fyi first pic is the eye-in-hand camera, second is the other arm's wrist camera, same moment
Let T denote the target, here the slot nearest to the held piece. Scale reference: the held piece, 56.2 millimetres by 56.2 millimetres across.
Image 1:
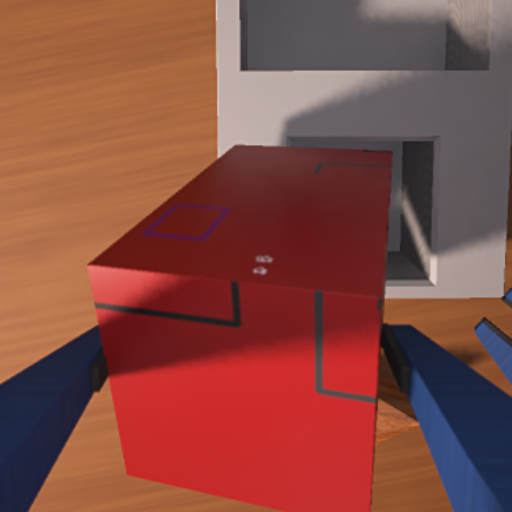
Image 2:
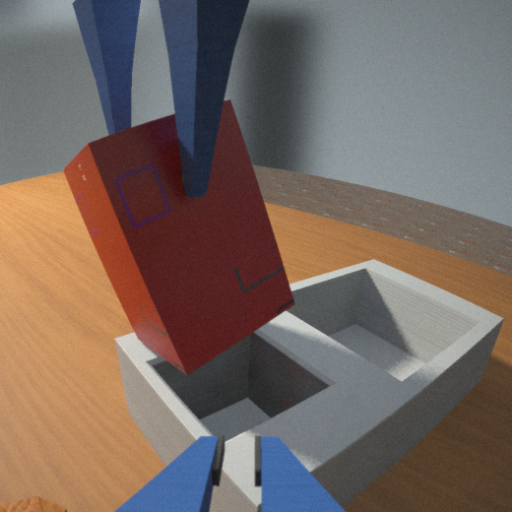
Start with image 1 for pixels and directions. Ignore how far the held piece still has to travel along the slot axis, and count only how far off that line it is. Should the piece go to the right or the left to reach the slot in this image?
The right
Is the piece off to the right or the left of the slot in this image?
The left
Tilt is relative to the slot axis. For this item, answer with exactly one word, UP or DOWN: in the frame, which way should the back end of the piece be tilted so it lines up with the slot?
UP
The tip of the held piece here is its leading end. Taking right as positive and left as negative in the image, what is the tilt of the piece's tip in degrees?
14°
